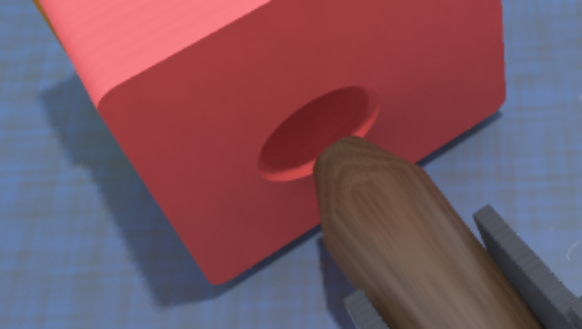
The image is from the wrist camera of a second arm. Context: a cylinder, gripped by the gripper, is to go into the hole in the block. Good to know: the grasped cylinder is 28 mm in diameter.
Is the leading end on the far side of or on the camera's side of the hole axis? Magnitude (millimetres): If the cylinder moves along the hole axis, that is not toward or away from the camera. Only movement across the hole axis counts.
Far side, 8.5 mm

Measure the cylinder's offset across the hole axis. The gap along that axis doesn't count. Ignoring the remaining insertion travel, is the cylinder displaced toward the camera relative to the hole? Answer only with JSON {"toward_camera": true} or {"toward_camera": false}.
{"toward_camera": false}

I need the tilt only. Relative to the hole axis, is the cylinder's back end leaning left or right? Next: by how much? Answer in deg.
Right, 2 degrees

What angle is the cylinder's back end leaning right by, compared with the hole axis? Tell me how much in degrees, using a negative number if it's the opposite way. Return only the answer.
2

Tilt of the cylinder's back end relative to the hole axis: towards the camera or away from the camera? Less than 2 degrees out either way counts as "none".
none

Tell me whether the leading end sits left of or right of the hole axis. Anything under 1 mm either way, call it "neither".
neither
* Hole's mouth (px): x=320, y=134
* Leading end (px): x=337, y=156
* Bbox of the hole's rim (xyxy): [265, 92, 373, 175]
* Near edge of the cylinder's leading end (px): x=330, y=145
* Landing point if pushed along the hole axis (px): x=331, y=146
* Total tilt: 3 degrees
